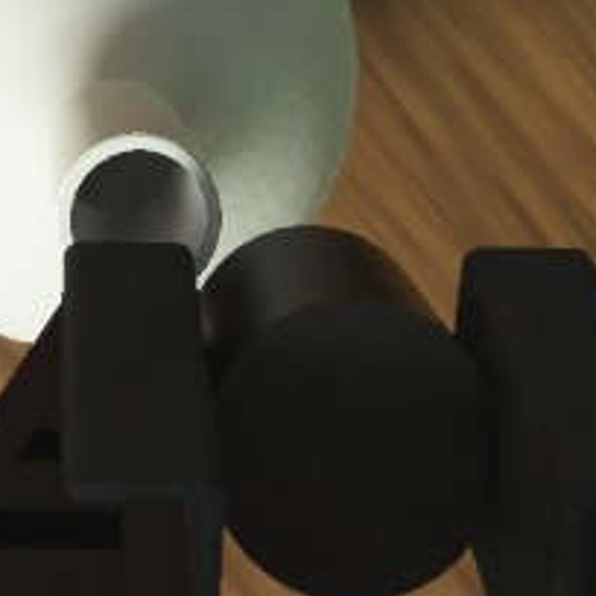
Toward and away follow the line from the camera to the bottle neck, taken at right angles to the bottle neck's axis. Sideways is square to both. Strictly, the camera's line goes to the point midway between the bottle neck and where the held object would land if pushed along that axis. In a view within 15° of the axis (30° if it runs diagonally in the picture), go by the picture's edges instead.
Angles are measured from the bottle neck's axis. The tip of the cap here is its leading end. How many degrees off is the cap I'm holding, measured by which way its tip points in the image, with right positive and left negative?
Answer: 2.0°

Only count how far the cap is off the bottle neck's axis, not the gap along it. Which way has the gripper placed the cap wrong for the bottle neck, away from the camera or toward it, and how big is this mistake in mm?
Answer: Away from the camera, 12.2 mm.

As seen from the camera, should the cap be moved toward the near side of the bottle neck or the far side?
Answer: near

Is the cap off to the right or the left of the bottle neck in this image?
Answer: The right

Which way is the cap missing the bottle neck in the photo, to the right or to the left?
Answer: It's missing it to the right.

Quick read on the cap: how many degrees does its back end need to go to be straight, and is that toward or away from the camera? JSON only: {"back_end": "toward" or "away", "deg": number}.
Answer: {"back_end": "away", "deg": 1.5}

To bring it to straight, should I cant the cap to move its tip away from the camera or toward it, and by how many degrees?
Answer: Tip toward the camera, 1.5°

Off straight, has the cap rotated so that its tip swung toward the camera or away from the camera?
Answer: Away from the camera
